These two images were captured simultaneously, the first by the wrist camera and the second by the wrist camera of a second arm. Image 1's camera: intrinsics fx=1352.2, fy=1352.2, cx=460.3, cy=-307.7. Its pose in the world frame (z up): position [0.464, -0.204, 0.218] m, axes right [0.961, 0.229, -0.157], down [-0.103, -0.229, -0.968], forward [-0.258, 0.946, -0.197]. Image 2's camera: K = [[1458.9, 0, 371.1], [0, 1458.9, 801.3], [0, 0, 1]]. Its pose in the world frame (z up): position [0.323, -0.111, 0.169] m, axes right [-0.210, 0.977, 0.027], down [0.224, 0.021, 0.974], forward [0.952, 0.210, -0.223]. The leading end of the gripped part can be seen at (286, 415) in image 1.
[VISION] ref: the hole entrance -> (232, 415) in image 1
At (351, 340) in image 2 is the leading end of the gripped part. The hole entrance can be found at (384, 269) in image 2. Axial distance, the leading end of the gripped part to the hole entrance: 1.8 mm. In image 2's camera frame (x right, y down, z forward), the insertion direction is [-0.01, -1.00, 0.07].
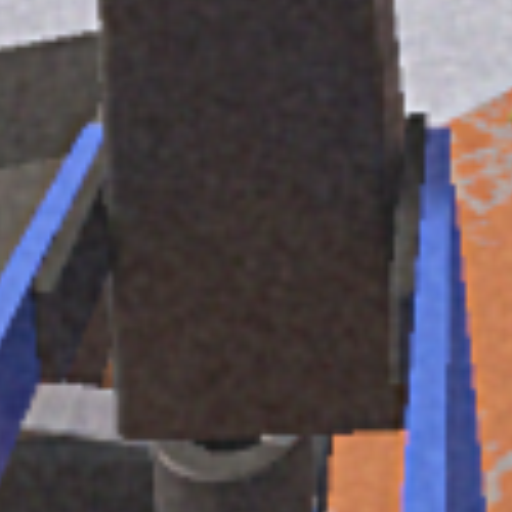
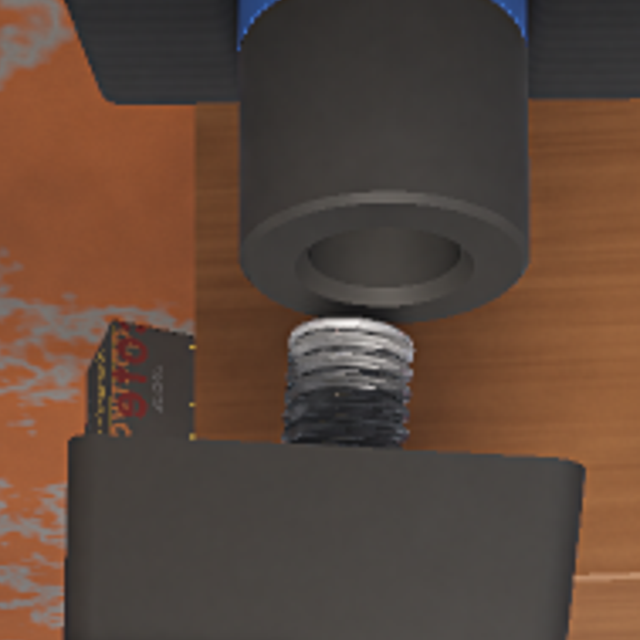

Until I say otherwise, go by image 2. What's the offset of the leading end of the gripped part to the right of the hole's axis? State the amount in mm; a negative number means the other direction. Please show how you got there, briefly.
Leading end at (351, 340), hole at (384, 269)
Gap along the axis ≈ 1.8 mm
Pushed straight in, it lands at (351, 311)
Its miss has a component of 33.2 px left
Scale that way ≈ 16.66 px/mm
Offset = 33.2 / 16.66 = 2.0 mm
Answer: -2.0
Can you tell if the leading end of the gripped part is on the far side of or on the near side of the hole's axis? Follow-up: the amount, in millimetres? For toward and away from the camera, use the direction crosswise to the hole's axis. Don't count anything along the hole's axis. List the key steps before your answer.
Image 2: leading end at (351, 340), hole at (384, 269)
Image 1: leading end at (286, 415), hole at (232, 415)
Let g be the gap along the axis, d the offset away from image 2's camera, and s the offset to the right in image 2
s ≈ -2.0 mm
In image 2 it looks 4.1 mm out along the axis: 0.91 g + 0.41 d = 4.1
In image 1 it looks 5.4 mm across the axis (right is positive): 0.98 d + 0.22 s = 5.4
Solving: g = 1.8 mm, d = 6.0 mm
Answer: 6.0 mm to the far side
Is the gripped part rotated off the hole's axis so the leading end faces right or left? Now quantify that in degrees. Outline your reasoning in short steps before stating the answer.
Leading end at (351, 340)
10 mm back along its center line: (340, 498)
If it were straight, that would be at (352, 499)
The difference has a component of 11.7 px left
At about 16.28 px/mm, that's 11.7 / 16.28 = 0.7 mm
Its rear end leans asin(0.7 / 10) = 4° that way, so its leading end points right
Answer: 4 degrees right
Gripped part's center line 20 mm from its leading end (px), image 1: (274, 253)
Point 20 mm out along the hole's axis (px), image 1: (224, 247)
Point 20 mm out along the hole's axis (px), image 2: (386, 610)
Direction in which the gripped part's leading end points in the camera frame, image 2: [0.07, -0.99, 0.09]
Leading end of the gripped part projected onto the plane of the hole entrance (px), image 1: (286, 430)
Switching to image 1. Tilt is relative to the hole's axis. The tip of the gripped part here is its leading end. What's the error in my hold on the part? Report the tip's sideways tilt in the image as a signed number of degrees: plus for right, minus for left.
2°
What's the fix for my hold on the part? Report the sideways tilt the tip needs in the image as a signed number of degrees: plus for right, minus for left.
-2°
